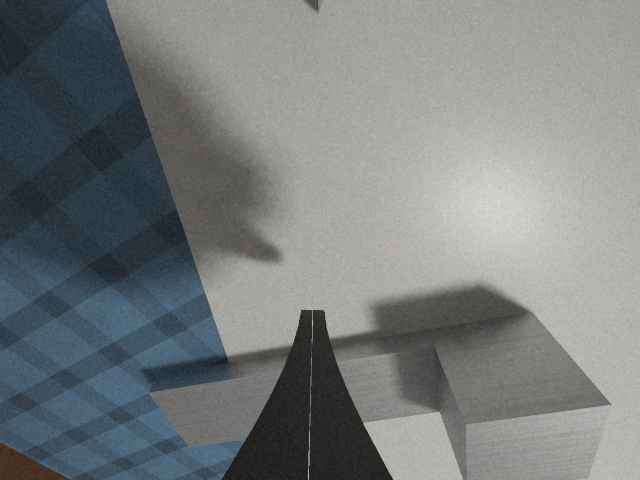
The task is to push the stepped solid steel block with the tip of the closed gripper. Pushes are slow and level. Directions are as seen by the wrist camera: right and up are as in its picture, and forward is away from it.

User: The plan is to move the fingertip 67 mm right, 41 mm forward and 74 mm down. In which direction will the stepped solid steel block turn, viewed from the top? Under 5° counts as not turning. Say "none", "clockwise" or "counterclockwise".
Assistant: none
